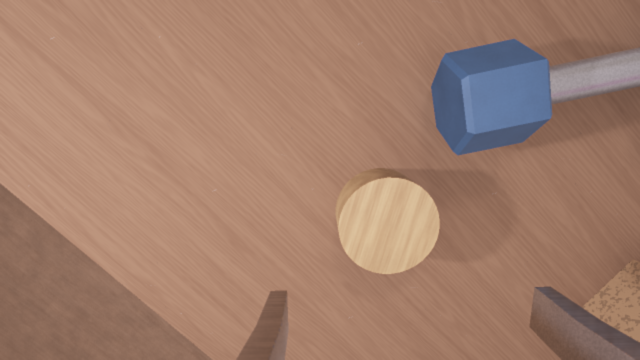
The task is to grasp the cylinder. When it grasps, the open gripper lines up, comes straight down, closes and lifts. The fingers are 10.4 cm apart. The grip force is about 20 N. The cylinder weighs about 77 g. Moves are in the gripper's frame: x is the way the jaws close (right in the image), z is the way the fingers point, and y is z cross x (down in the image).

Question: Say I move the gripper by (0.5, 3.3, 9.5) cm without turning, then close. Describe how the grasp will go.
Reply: A finger catches its edge, and pushes it aside.

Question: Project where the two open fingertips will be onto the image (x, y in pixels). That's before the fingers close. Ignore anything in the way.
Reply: (308, 275) and (451, 273)

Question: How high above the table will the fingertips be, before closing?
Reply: 2.4 cm

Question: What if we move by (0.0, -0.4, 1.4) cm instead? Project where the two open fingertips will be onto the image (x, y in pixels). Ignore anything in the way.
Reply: (290, 286) and (514, 283)

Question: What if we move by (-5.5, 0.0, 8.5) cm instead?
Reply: (216, 238) and (370, 236)

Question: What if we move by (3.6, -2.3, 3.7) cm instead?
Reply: (361, 229) and (561, 226)

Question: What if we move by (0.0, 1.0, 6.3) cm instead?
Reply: (297, 266) and (465, 263)

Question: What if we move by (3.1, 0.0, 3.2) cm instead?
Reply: (352, 273) and (551, 270)

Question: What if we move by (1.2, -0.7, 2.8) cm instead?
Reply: (315, 265) and (521, 263)
